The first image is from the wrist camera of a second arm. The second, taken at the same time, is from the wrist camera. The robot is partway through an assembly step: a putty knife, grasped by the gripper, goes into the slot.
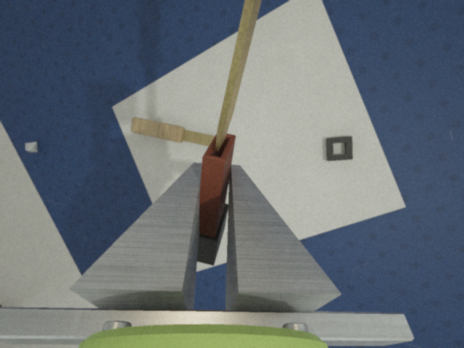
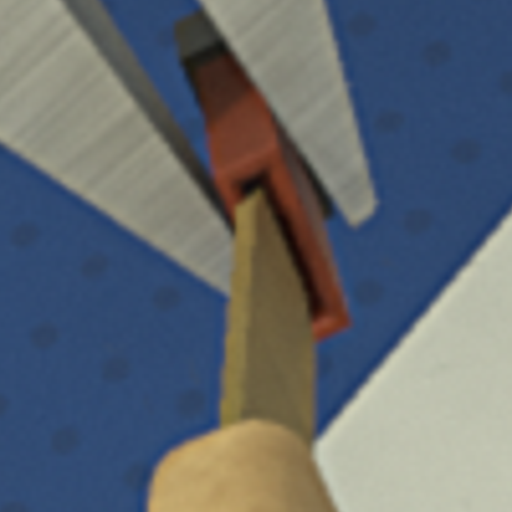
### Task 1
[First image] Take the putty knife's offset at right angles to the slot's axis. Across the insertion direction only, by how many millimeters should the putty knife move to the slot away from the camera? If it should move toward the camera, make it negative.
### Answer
+1.8 mm
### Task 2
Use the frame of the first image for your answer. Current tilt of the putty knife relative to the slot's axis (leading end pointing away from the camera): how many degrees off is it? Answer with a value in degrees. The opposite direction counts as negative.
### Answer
1.2
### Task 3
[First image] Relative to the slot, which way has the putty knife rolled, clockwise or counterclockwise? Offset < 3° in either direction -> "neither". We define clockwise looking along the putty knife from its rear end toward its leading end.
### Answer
neither
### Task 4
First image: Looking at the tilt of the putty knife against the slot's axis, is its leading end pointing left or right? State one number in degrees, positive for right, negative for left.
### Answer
-5.9
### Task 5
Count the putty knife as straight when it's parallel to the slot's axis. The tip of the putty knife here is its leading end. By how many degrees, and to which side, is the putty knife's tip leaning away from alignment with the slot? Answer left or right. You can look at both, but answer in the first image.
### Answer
5.9 degrees, left
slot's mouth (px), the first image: (220, 144)
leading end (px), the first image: (220, 144)
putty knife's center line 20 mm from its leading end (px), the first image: (235, 80)
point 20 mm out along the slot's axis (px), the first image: (228, 80)
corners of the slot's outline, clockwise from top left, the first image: (221, 133), (230, 135), (220, 156), (210, 154)
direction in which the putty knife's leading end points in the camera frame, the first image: [-0.23, 0.77, 0.59]
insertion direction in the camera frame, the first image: [-0.13, 0.80, 0.58]
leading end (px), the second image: (277, 241)
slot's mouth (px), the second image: (285, 254)
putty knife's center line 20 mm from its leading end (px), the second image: (274, 330)
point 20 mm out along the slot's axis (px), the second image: (303, 334)
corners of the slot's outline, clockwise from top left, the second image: (237, 185), (268, 170), (329, 318), (301, 332)
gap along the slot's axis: 0.9 mm
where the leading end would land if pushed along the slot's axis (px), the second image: (277, 238)
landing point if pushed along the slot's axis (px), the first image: (220, 146)
